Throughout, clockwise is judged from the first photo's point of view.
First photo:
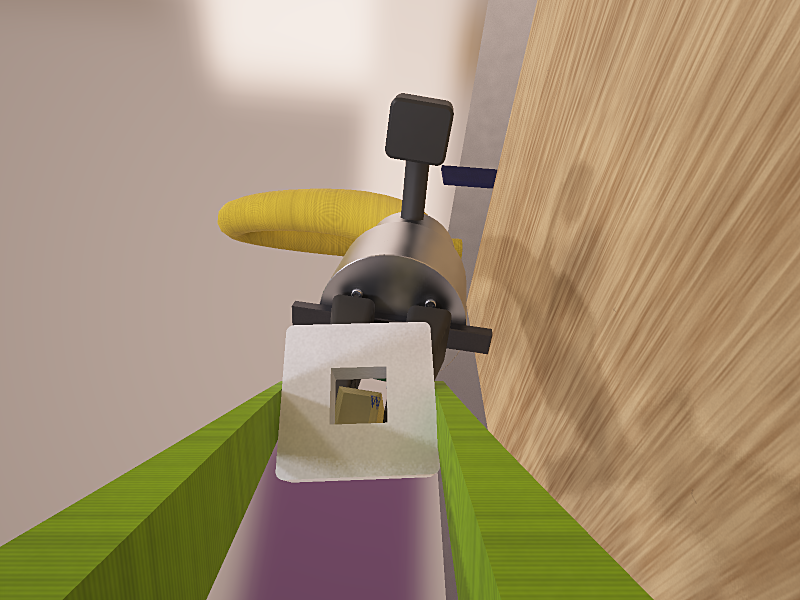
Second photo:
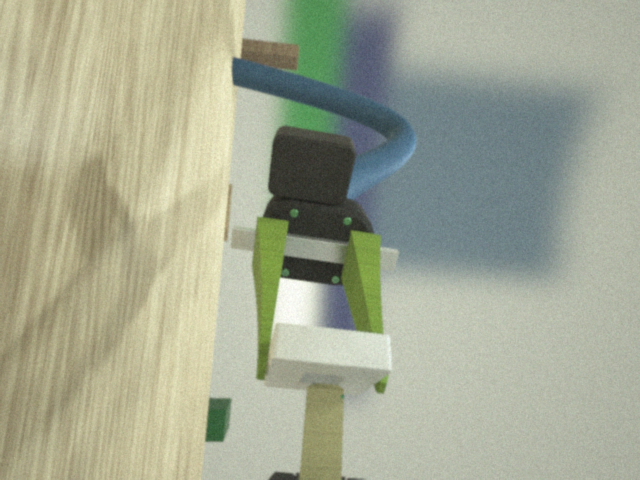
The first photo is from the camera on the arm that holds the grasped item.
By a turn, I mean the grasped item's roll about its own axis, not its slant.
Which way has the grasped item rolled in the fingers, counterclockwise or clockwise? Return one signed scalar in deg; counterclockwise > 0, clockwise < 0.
2
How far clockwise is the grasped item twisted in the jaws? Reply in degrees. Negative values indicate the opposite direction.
-2
